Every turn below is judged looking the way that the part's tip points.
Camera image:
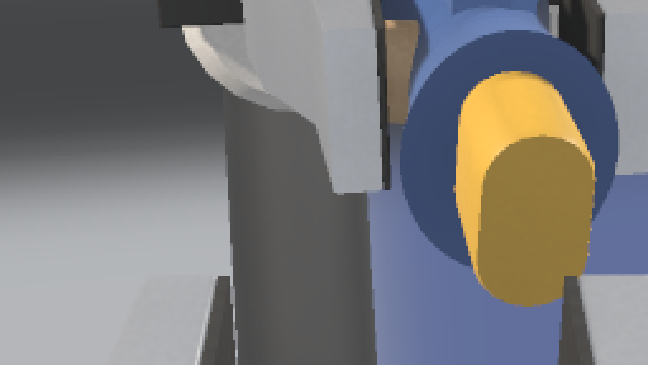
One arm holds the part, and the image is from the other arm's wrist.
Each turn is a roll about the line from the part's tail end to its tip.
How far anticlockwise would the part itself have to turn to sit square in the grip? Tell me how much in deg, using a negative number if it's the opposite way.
-4.6

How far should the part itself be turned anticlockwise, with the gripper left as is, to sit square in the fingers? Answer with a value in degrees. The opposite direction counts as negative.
-4.6
